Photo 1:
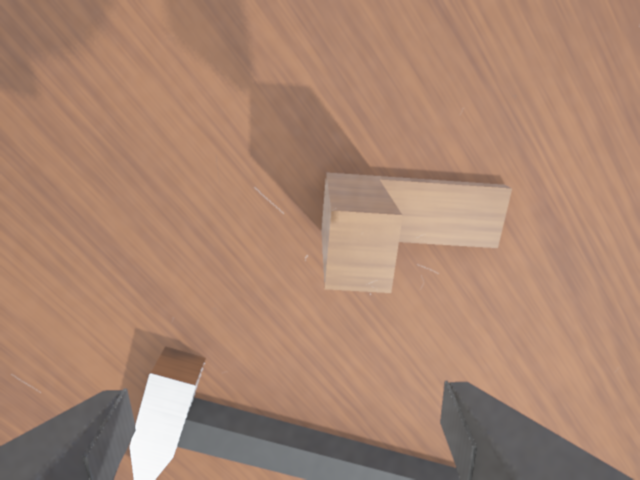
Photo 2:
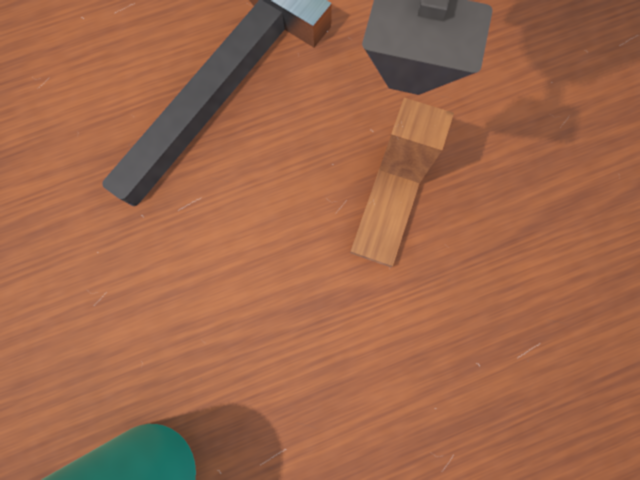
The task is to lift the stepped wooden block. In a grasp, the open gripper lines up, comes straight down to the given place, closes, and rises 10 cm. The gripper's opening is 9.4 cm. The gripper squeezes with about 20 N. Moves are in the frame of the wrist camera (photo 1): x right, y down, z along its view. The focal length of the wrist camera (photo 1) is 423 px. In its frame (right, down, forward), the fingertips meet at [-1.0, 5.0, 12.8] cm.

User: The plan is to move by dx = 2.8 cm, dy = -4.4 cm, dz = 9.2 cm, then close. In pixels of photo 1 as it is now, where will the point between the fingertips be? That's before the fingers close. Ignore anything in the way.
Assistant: [353, 252]

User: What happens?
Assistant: It's held firmly, and lifts cleanly.
